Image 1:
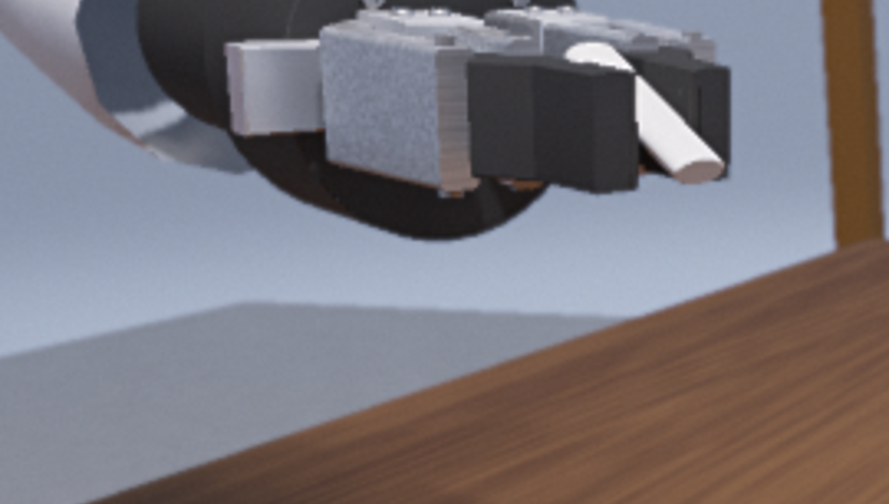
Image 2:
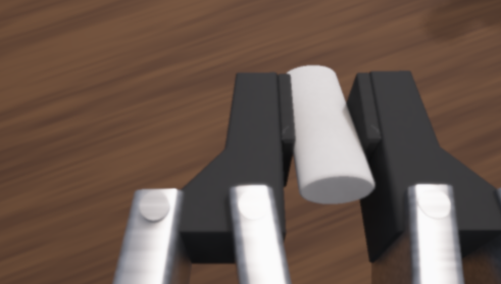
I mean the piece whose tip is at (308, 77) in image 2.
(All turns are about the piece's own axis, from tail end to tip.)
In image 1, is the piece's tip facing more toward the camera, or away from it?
Toward
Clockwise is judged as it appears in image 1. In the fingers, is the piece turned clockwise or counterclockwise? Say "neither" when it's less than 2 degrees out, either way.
Clockwise
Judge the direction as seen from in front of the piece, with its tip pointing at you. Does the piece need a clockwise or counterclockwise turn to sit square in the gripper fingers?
Counterclockwise
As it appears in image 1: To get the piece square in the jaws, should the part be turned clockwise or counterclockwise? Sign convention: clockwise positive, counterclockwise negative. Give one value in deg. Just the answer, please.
-5.2
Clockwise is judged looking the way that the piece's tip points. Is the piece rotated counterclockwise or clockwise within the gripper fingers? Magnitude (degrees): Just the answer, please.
Counterclockwise, 5.2 degrees
